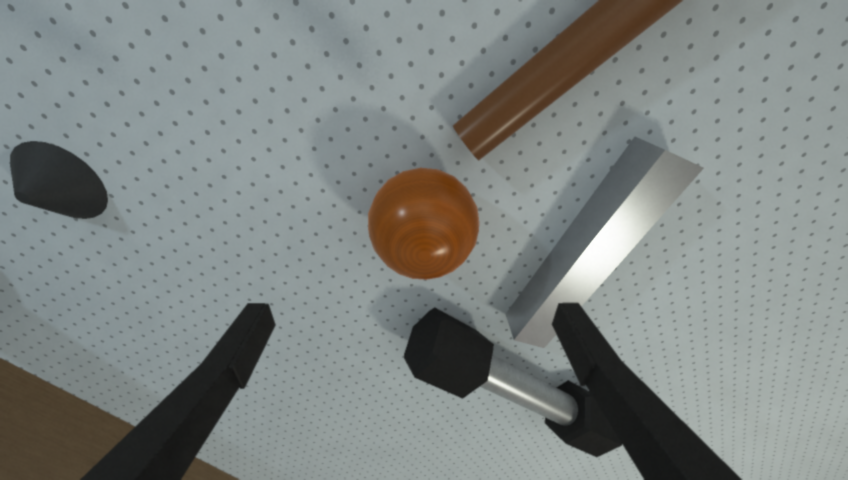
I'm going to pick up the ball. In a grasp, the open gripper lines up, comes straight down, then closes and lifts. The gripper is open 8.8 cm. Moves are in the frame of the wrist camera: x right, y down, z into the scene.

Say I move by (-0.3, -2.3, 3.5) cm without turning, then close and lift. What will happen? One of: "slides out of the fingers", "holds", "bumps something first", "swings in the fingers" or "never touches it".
slides out of the fingers
